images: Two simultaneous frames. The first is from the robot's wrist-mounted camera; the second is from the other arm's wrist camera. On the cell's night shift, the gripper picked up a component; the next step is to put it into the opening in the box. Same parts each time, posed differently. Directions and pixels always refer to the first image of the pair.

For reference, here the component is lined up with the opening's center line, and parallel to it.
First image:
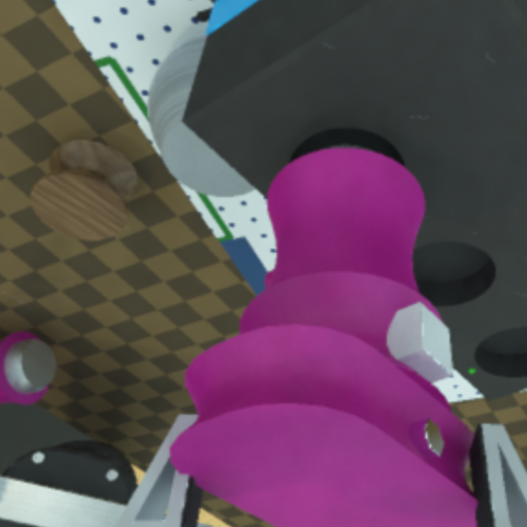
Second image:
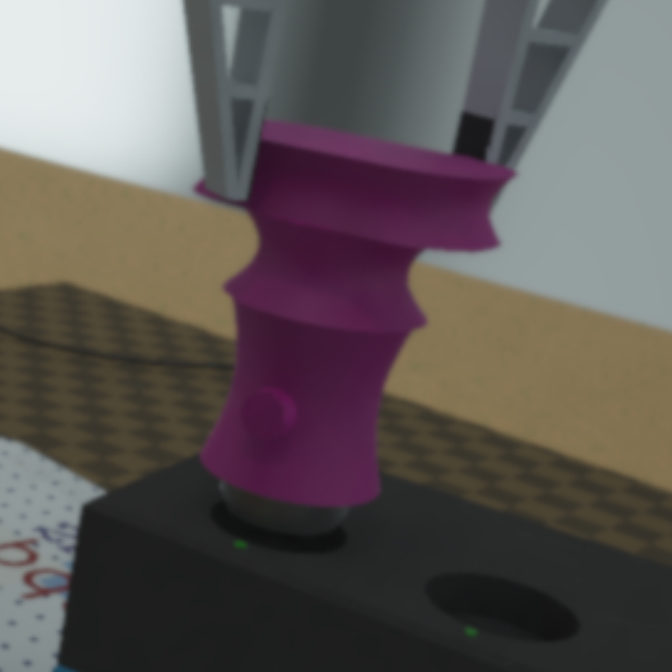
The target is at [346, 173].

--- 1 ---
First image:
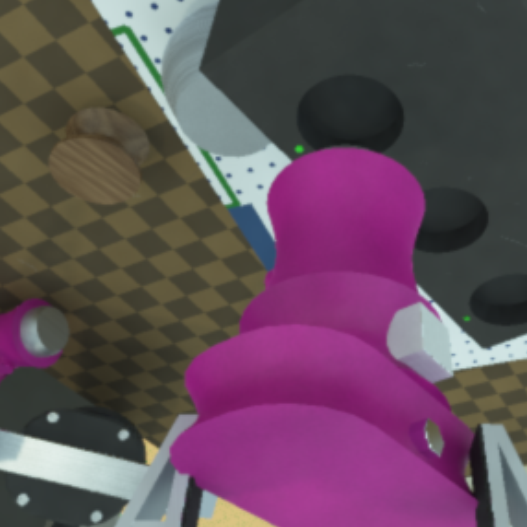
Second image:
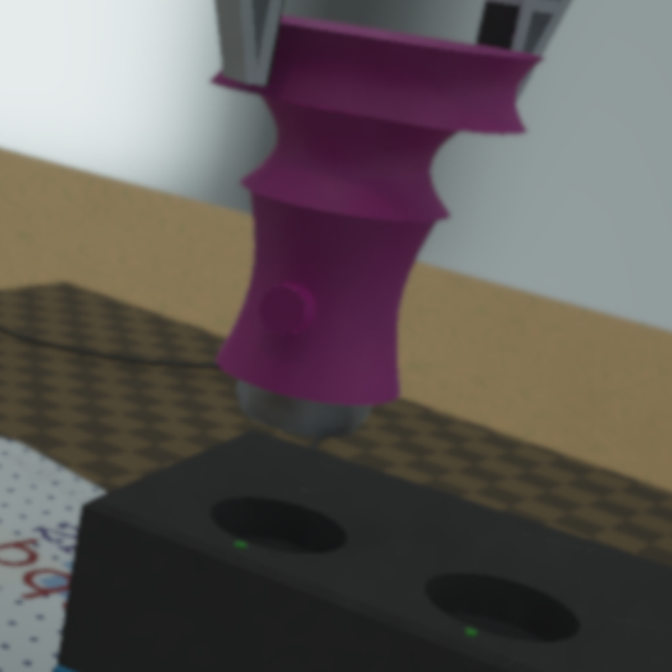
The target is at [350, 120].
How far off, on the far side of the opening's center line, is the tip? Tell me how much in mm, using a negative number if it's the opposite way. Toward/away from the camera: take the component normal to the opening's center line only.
+0.2
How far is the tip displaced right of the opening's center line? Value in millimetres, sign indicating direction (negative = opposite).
-0.4
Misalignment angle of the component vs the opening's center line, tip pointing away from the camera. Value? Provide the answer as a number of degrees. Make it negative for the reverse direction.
0.0
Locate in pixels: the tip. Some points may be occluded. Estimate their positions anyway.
[346, 181]

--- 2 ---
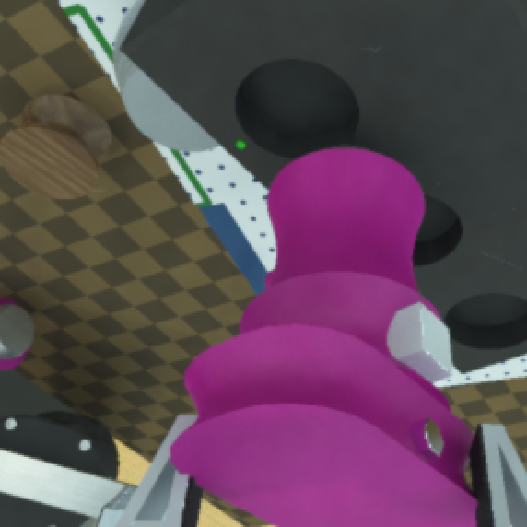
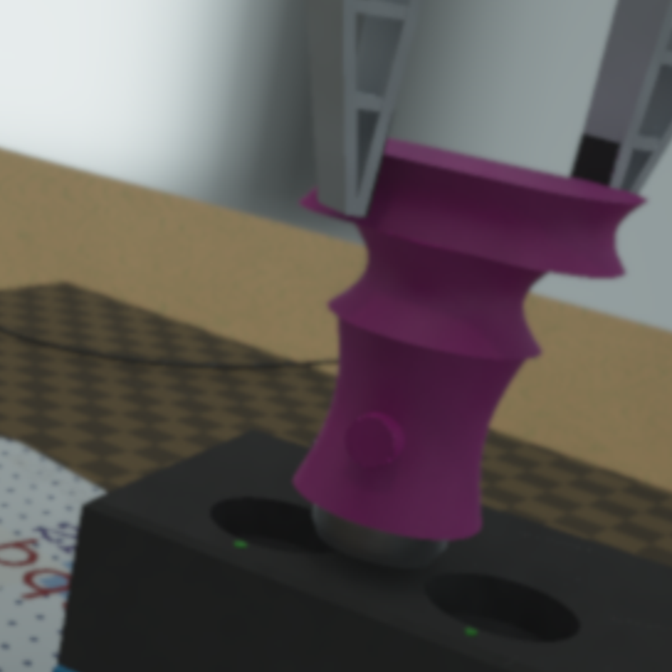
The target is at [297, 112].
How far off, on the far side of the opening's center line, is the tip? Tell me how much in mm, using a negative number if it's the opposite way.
+15.3
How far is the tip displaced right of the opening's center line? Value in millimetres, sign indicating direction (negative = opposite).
+13.1
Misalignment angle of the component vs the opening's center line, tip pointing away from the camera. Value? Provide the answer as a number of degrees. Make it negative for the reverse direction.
+0.4
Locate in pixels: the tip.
[346, 181]

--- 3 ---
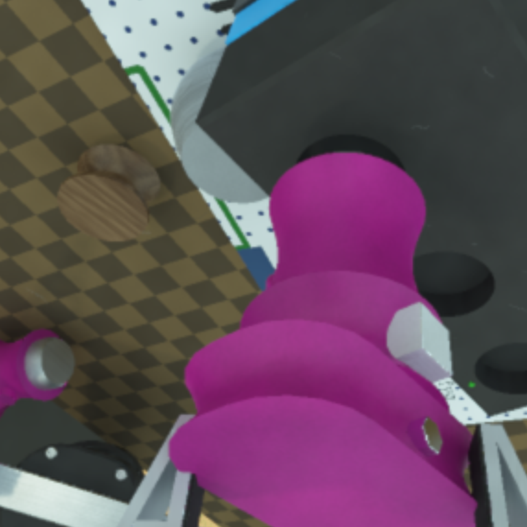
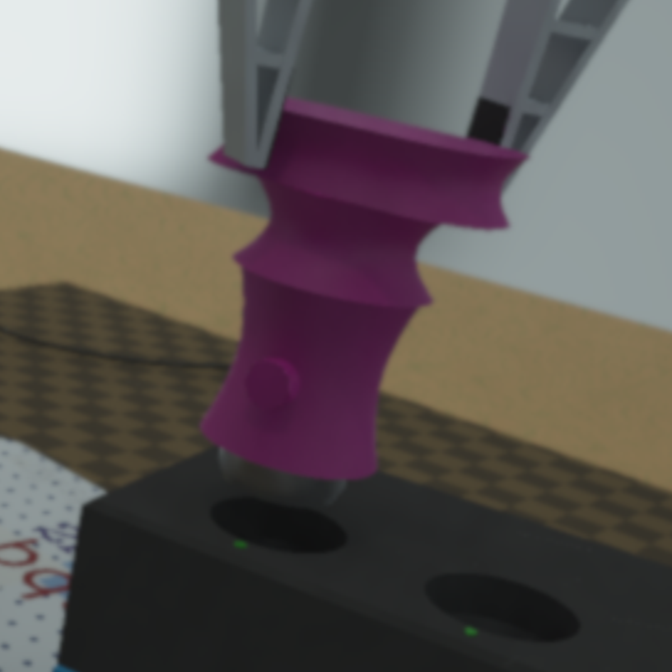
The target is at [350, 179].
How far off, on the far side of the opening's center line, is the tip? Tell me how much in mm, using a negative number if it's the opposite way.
-3.4
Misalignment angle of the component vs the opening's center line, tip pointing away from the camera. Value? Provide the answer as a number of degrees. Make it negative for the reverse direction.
0.0
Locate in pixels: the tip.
[348, 188]

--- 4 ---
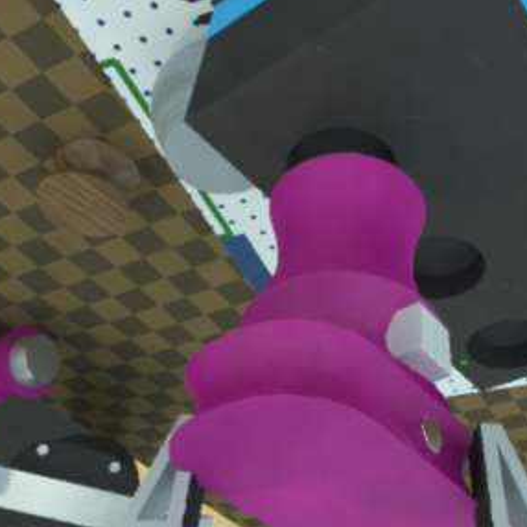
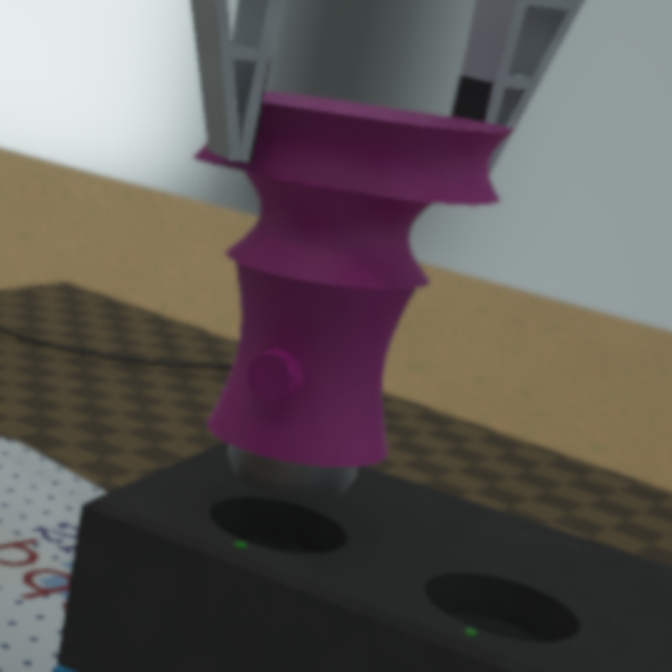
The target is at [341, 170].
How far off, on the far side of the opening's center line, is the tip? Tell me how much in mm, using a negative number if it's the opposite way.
-2.4
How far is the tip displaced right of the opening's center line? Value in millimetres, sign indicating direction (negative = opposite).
+1.7
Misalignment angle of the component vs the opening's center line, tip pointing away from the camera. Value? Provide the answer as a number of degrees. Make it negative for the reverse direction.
+2.1
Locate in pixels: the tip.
[348, 189]
